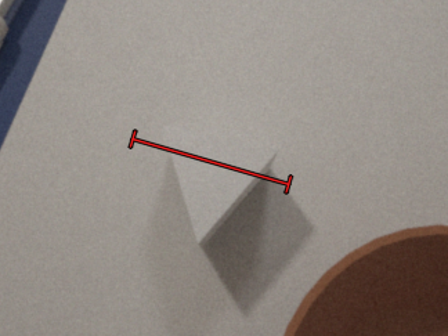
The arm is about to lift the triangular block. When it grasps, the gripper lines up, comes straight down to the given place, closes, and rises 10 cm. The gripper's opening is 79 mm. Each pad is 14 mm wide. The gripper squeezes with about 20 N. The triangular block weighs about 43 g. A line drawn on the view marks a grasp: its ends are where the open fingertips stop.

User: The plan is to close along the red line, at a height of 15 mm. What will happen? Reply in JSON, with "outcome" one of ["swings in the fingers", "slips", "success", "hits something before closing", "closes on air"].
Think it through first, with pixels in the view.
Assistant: Open fingertips: (132, 139) and (288, 184)
Way in: clear.
The fingers overlap it by 23 mm from their tips.
Width at the pads: 49 mm
Once gripped, the pads press on it about 10° from head-on.
Weight: about 43 g
Center of mass: (213, 179), 12 mm horizontally from the middle of where it's gripped
The pads can hold that.
Answer: {"outcome": "success"}
